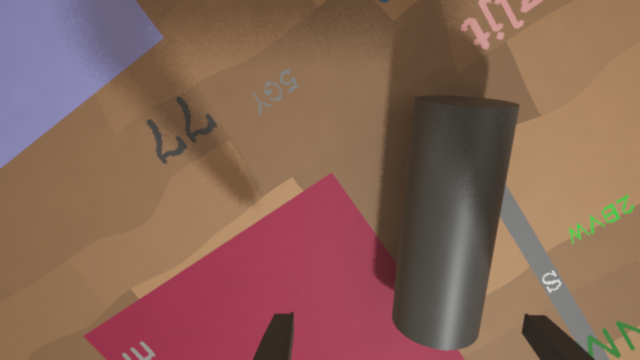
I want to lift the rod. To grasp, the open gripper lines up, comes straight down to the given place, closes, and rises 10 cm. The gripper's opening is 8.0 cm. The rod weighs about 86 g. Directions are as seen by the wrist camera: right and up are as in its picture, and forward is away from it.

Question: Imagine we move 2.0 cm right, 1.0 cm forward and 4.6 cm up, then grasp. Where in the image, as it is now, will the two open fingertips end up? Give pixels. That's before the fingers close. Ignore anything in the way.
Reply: (349, 188) and (563, 189)

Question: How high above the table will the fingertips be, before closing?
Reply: 2.2 cm

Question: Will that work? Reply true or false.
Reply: true

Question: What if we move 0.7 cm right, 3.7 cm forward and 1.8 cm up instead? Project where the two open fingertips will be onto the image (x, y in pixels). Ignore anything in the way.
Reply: (315, 252) and (498, 253)

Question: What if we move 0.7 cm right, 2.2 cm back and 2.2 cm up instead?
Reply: (313, 272) and (582, 273)

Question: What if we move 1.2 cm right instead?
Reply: (329, 321) and (557, 322)

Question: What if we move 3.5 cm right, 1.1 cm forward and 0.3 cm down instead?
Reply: (388, 317) and (600, 319)
